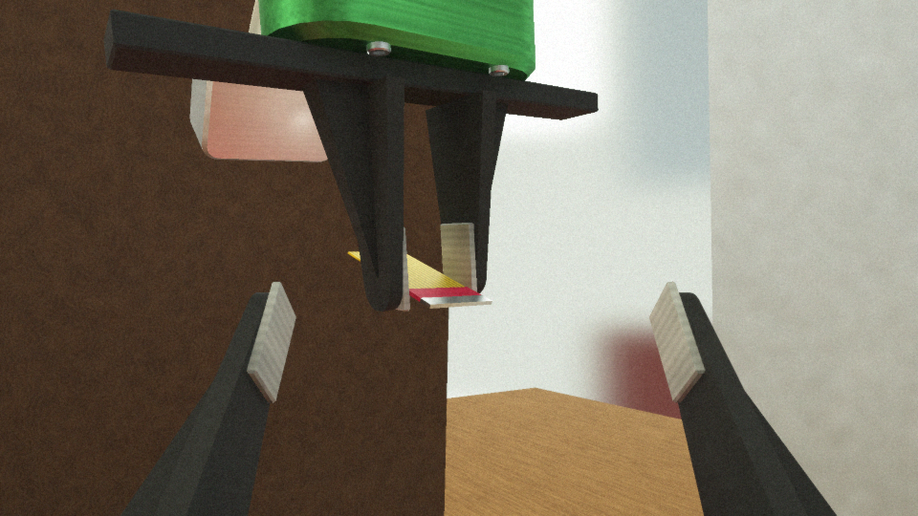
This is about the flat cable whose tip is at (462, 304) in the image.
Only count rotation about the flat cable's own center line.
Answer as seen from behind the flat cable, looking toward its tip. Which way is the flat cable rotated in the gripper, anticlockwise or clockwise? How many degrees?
6 deg anticlockwise

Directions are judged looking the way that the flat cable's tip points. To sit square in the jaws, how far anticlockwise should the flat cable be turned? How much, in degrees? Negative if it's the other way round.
-6

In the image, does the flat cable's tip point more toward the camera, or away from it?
Toward

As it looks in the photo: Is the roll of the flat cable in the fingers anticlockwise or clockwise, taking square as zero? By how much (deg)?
6 deg clockwise
